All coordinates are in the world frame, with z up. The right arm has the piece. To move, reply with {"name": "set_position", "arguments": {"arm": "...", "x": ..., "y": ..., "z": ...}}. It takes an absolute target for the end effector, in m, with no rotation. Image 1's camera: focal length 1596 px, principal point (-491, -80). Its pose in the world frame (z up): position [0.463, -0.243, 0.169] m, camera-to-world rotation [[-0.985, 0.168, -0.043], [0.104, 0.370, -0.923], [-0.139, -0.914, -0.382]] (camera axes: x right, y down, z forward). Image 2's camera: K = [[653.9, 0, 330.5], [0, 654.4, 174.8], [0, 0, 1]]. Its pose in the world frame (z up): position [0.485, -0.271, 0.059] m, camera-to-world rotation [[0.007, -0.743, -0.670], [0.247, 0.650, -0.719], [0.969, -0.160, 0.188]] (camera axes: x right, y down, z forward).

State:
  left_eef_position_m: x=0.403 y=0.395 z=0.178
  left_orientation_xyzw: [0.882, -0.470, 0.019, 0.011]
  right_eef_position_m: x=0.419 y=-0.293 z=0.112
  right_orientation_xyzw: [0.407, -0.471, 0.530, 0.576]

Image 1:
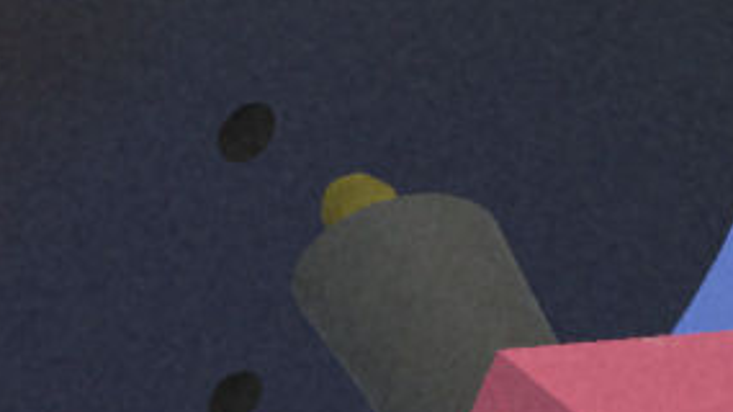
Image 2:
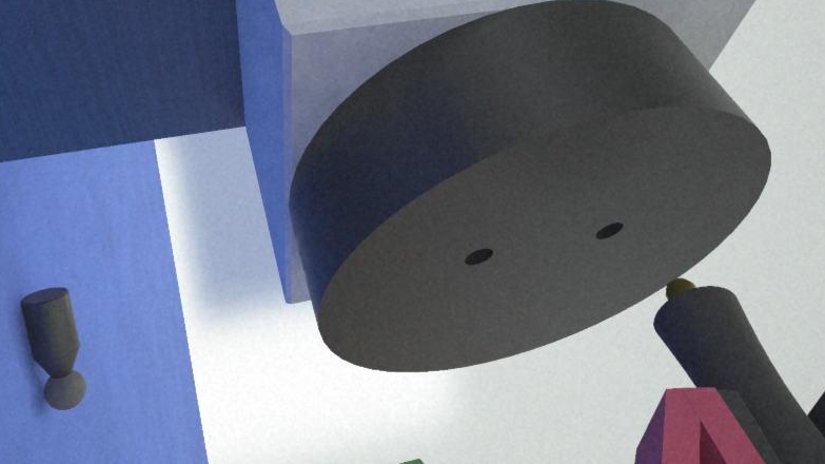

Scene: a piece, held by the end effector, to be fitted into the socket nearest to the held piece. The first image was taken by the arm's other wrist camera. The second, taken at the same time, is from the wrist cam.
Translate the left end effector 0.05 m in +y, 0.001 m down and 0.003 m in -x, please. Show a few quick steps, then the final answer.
Now at x=0.403 y=0.395 z=0.178
Move by x=-0.003 y=0.050 z=-0.001
x: 0.403 - 0.003 = 0.400
y: 0.395 + 0.050 = 0.445
z: 0.178 - 0.001 = 0.177
Final answer: {"name": "set_position", "arguments": {"arm": "left", "x": 0.400, "y": 0.445, "z": 0.177}}

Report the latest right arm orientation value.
[0.407, -0.471, 0.530, 0.576]
